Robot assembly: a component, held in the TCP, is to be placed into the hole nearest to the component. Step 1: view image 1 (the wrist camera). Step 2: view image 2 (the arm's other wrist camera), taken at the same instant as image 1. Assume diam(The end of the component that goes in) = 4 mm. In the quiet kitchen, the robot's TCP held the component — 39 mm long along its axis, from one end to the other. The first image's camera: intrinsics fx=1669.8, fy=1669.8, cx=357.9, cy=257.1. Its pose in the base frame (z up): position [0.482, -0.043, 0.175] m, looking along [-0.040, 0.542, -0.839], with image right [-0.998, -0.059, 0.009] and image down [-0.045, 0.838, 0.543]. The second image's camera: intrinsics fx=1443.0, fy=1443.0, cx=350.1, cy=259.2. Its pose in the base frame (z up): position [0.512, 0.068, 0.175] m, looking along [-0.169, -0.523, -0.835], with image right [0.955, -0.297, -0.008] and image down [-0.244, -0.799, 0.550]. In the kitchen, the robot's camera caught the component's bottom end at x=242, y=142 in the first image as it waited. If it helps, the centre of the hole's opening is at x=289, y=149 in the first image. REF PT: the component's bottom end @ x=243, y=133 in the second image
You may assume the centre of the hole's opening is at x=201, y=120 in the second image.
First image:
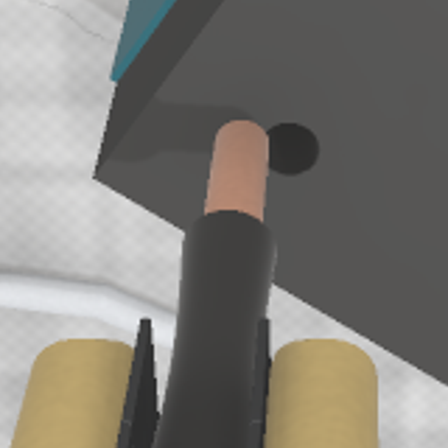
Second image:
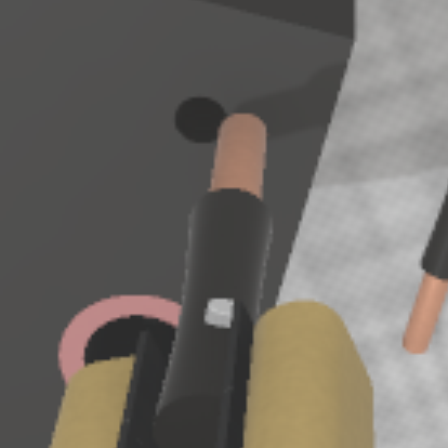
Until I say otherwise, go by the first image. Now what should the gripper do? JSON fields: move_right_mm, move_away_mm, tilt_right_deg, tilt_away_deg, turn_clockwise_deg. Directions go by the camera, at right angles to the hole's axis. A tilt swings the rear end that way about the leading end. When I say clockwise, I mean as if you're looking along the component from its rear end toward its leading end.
{"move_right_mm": 3.5, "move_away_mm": 1.2, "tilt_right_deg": 0, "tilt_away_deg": 0, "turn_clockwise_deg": 0}
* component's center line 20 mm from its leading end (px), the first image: x=223, y=298
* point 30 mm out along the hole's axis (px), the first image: x=276, y=397
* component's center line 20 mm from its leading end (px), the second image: x=225, y=264
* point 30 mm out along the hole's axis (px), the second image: x=158, y=331
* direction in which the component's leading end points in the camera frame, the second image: [0.00, -0.55, 0.84]
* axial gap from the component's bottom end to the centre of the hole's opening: 1.7 mm
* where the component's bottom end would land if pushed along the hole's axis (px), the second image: x=244, y=123
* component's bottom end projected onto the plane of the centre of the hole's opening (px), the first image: x=243, y=131
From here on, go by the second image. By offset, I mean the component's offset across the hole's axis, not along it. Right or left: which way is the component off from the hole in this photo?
It's off to the right.
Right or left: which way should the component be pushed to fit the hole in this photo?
It should be pushed to the left.
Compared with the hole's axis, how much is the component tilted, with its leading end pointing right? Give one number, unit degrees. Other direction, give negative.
0
